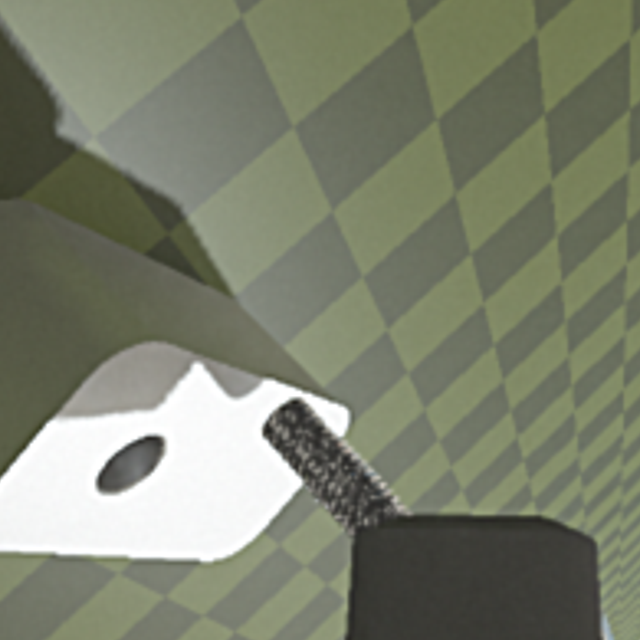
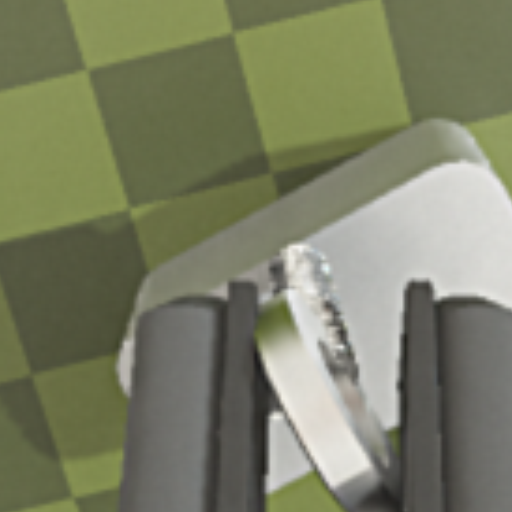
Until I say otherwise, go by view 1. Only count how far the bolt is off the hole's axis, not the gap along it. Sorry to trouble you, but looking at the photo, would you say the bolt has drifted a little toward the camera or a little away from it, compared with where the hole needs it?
away
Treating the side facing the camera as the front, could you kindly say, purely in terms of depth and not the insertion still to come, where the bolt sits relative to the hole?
Behind it
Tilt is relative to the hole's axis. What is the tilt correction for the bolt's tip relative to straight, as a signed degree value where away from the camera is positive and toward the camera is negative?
+4°
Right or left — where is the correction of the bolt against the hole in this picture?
Left
